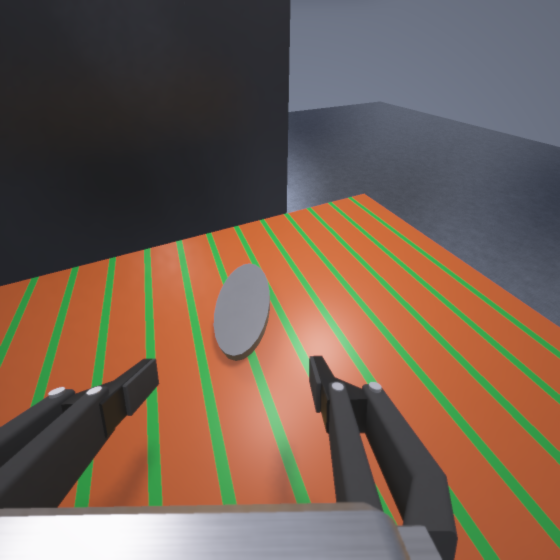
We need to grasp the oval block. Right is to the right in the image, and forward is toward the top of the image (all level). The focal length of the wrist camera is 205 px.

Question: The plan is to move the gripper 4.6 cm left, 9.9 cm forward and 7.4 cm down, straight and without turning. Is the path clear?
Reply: No.

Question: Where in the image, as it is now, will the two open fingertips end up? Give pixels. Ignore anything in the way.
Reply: (181, 300) and (254, 298)

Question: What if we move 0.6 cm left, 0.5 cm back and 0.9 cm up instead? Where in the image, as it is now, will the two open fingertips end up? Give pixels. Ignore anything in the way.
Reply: (133, 376) and (299, 373)

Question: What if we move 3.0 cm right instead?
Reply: (212, 370) and (363, 368)
